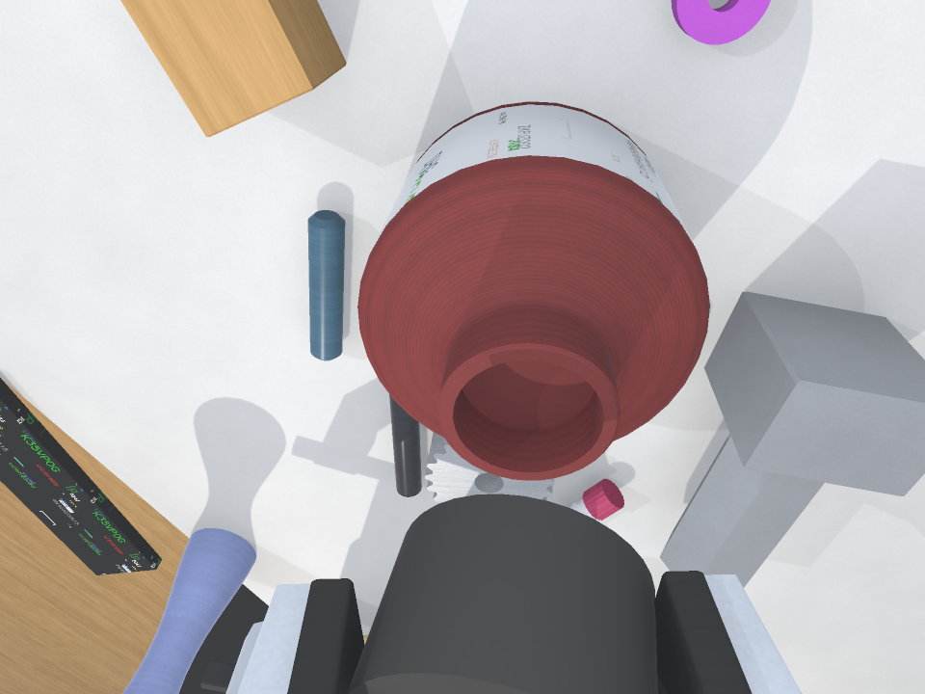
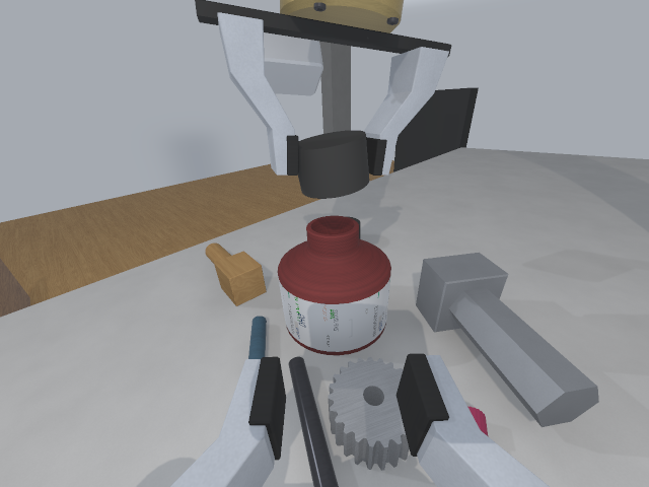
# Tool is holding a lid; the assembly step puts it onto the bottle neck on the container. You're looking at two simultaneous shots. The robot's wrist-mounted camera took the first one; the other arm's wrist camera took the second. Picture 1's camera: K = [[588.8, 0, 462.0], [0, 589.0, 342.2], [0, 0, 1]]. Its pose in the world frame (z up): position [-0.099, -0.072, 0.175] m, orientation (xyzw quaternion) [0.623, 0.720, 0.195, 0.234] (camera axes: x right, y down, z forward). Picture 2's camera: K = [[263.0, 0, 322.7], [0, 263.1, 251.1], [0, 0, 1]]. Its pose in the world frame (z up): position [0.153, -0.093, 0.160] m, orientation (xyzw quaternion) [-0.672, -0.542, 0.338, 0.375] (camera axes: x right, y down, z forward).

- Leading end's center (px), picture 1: x=523, y=577
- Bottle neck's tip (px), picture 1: x=527, y=420
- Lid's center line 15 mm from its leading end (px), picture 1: x=508, y=665
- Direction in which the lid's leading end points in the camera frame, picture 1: [0.23, -0.58, 0.78]
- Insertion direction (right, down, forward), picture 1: [0.09, -0.57, 0.81]
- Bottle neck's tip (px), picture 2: x=332, y=225
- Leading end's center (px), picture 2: x=335, y=184
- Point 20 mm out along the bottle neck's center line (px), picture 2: x=331, y=198
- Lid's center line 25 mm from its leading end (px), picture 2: x=328, y=143
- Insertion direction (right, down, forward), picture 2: [0.05, 0.87, 0.49]
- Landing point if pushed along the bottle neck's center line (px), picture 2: x=336, y=229
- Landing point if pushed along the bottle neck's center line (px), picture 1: x=524, y=448
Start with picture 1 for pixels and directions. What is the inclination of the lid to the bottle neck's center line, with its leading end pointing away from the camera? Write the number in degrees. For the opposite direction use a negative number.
-1
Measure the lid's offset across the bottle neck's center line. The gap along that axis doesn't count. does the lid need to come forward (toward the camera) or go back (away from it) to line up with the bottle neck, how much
forward, 8 mm
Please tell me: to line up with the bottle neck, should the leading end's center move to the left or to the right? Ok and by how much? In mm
Right, 1 mm
